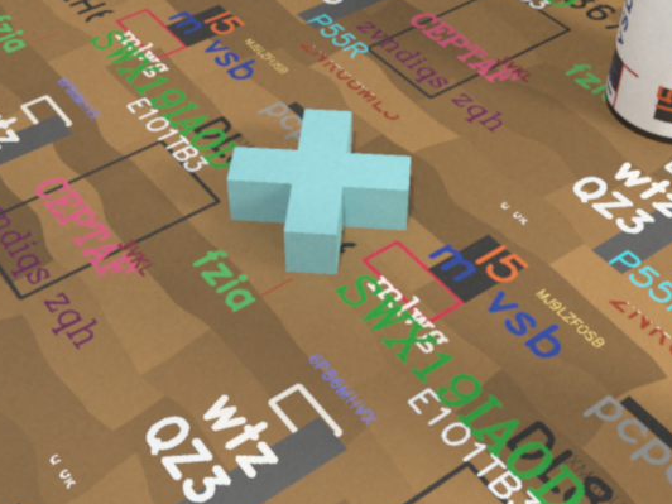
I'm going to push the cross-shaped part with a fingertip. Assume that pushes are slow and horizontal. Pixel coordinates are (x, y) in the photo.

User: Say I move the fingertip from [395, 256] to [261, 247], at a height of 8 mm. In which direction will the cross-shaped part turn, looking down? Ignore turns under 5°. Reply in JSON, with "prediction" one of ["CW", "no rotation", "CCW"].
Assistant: {"prediction": "CW"}
